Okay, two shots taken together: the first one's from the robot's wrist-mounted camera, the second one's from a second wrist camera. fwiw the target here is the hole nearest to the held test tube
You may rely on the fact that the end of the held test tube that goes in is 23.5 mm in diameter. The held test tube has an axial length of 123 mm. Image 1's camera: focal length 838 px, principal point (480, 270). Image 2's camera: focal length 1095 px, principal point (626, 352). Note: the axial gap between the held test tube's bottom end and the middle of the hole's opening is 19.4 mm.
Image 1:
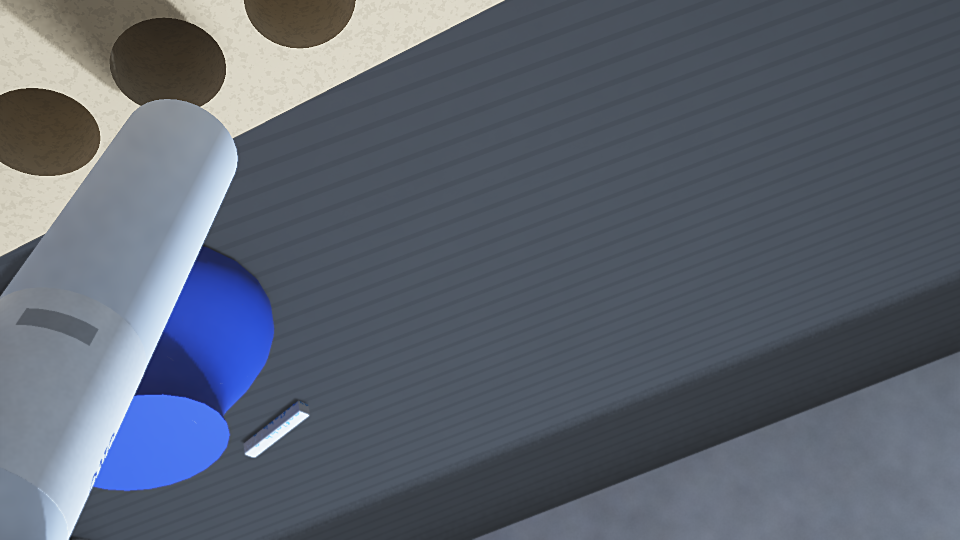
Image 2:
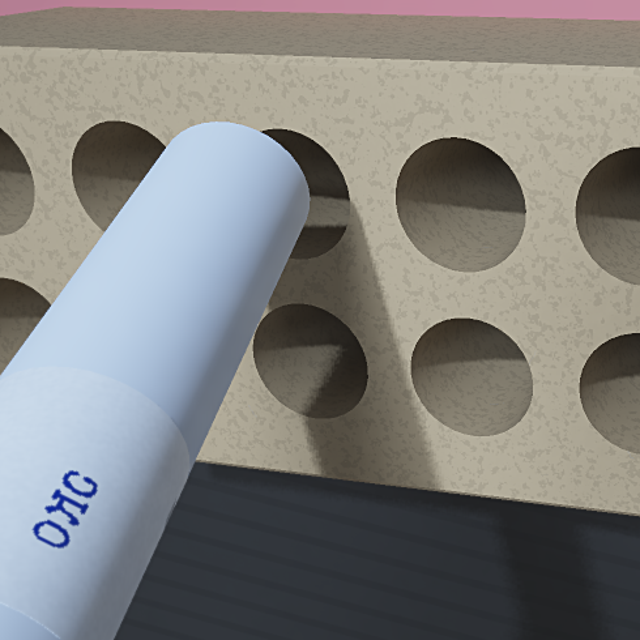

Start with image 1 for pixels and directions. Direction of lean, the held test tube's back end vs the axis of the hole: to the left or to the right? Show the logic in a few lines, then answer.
Tip at (182, 147)
50 mm back along its center line: (93, 300)
If it were straight, that would be at (198, 325)
The difference has a component of 101.0 px to the left
At about 6.41 px/mm, that's 101.0 / 6.41 = 15.8 mm
Its back end leans asin(15.8 / 50) = 18° that way, so its tip points to the right
Answer: Left

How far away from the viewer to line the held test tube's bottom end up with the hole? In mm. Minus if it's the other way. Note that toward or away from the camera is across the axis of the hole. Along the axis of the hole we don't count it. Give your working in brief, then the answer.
Image 1: tip at (182, 147), hole at (169, 67)
Image 2: tip at (237, 186), hole at (288, 195)
Let g be the gap along the axis, d the offset away from image 1's camera, and s the offset to the right in image 1
s ≈ 1.2 mm
In image 1 it looks 16.4 mm out along the axis: 0.53 g + 0.85 d = 16.4
In image 2 it looks 6.3 mm out along the axis: 0.56 g - 0.7 d + 0.45 s = 6.3
Solving: g = 19.3 mm, d = 7.2 mm
Answer: -7.2

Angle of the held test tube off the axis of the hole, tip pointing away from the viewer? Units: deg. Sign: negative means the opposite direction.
+6

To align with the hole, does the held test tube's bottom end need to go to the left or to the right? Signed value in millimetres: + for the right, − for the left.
-1.2
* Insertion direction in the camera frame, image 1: [-0.29, -0.70, 0.65]
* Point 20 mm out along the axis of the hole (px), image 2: (226, 226)
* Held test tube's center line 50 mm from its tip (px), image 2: (121, 384)
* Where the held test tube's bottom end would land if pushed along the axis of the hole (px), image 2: (297, 158)
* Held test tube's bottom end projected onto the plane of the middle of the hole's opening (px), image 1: (177, 95)

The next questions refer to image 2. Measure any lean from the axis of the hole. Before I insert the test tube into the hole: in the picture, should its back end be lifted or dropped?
Lifted

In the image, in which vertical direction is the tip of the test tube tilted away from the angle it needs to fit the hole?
Up
